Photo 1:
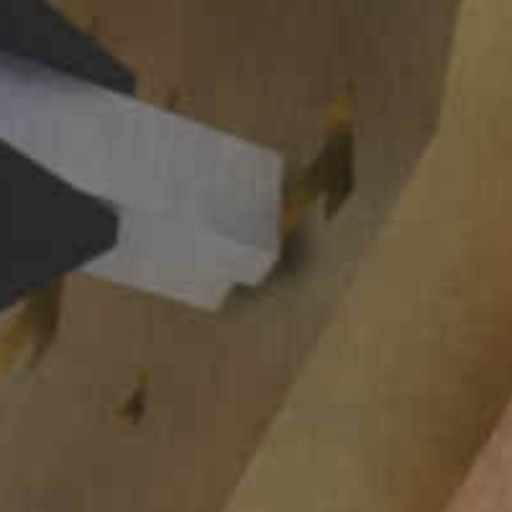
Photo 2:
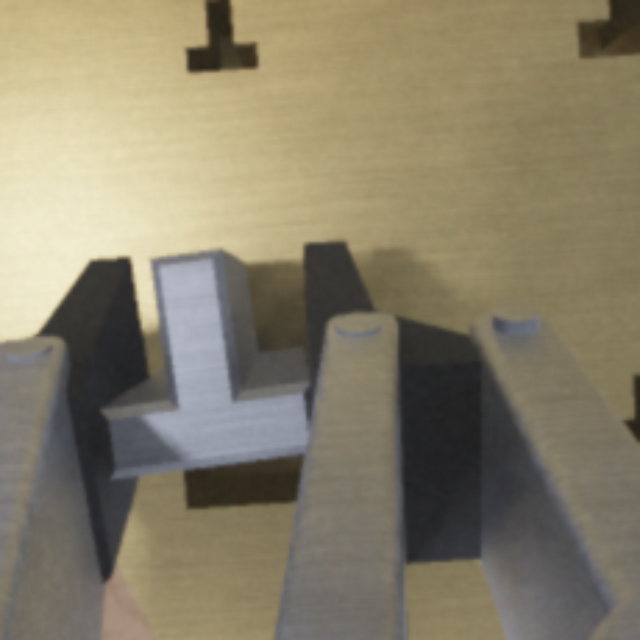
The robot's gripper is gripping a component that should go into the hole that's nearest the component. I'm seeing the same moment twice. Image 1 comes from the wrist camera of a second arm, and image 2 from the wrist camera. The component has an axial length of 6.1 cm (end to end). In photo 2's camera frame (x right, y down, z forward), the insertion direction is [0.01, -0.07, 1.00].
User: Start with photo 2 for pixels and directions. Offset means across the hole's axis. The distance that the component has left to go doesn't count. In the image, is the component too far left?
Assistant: Yes
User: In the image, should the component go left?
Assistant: No
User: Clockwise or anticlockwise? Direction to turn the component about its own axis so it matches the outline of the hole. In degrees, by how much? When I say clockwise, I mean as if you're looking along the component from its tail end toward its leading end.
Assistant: 4° clockwise
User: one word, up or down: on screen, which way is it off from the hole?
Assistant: up
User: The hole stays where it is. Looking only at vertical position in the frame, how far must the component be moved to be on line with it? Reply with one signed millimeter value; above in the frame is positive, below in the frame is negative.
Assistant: -16 mm
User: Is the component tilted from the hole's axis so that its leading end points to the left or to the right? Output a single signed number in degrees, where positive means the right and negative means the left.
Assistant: -1
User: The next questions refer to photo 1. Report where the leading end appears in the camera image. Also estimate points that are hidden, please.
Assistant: (252, 251)
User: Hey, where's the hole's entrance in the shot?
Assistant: (315, 179)
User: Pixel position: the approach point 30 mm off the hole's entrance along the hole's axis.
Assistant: (106, 104)
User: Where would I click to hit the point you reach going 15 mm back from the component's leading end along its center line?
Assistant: (152, 218)
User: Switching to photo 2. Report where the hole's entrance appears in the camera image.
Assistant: (250, 436)
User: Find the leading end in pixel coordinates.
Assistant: (232, 332)
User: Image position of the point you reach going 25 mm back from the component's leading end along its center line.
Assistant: (222, 341)
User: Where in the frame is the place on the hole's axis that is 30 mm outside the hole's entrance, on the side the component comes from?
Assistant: (236, 473)
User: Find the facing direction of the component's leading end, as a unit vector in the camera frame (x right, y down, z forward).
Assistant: [-0.01, -0.05, 1.00]
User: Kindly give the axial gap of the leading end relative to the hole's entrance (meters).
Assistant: 0.001
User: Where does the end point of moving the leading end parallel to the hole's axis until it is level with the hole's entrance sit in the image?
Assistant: (233, 332)
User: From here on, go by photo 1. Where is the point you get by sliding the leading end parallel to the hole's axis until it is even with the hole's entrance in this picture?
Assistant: (260, 254)
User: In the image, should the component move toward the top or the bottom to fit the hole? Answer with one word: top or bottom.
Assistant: top
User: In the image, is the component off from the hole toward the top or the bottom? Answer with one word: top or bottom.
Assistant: bottom
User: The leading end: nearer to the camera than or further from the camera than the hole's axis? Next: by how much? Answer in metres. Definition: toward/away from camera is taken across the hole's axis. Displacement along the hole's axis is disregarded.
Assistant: 0.011 m further
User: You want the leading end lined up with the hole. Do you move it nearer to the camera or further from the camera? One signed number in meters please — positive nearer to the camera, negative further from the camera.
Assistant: 0.011
